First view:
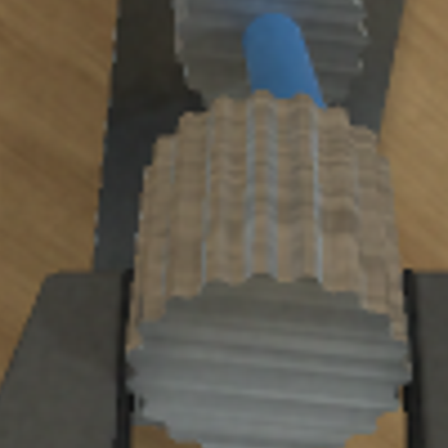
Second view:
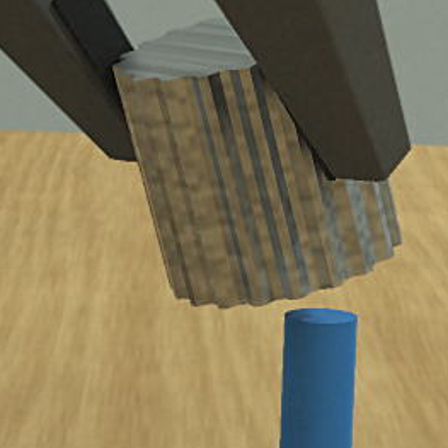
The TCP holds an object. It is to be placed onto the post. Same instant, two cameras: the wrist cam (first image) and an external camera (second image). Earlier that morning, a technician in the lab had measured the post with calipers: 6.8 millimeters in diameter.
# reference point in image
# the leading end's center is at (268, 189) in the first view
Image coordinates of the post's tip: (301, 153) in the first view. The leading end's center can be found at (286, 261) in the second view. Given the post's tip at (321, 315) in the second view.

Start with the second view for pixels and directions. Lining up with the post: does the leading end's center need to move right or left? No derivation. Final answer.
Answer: Right

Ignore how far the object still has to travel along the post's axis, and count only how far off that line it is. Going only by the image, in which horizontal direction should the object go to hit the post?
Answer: Rightward

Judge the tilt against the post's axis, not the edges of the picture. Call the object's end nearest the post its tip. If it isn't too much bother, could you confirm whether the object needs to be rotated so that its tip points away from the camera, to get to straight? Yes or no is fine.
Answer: No

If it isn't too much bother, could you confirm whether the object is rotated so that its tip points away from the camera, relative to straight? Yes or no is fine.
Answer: Yes

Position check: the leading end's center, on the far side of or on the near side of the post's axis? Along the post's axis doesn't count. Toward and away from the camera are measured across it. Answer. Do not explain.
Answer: Far side

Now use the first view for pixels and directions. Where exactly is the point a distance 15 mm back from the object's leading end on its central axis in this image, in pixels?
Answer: (268, 312)

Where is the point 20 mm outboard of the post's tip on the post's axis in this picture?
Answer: (327, 253)

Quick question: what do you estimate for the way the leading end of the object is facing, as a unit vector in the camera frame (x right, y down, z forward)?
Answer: [0.00, -0.68, 0.74]

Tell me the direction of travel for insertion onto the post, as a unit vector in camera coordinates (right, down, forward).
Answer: [-0.08, -0.44, 0.89]

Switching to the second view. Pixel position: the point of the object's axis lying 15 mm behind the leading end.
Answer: (250, 109)

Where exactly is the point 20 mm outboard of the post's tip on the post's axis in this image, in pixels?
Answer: (329, 102)

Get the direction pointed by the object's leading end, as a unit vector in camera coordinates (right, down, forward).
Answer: [0.19, 0.92, 0.35]

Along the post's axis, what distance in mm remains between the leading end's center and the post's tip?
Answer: 5 mm

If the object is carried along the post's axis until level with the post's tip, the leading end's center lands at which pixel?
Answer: (285, 311)

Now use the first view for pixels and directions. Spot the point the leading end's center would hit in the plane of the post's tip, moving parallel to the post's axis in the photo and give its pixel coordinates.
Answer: (264, 168)
